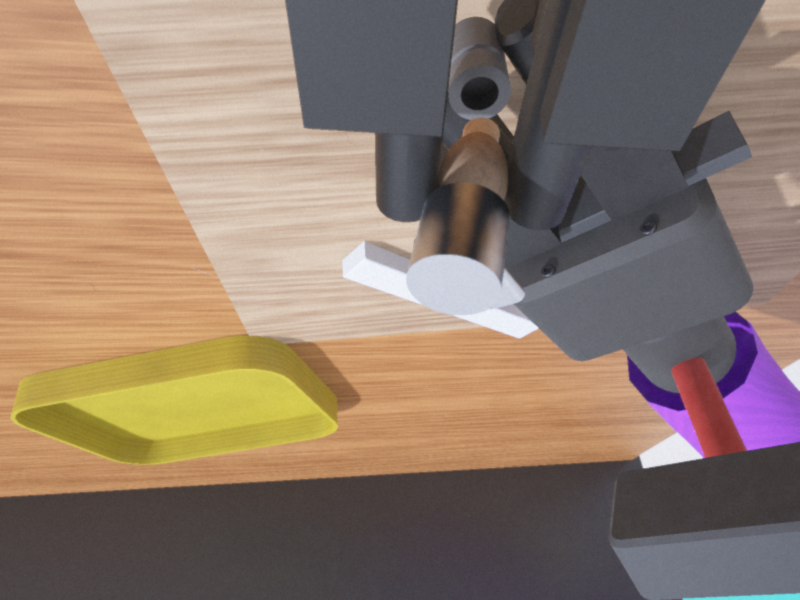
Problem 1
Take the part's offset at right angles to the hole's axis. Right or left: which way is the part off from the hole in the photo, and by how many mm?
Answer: Left, 0.7 mm

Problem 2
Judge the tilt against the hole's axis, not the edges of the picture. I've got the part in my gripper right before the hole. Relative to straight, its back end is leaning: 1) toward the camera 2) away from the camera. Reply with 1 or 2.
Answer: 1

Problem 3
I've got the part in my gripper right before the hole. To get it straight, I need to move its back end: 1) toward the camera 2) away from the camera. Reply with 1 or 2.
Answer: 2

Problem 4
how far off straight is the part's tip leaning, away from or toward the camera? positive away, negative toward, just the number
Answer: +2°

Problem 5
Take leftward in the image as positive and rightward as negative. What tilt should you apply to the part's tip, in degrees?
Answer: 11°

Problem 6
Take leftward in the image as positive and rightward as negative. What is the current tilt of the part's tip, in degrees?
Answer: -11°

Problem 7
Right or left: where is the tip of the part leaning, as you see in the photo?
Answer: right

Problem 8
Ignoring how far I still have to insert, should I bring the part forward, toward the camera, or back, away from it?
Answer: I should bring it forward.

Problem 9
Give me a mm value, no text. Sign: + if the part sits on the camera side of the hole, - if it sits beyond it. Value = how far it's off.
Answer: -2.0
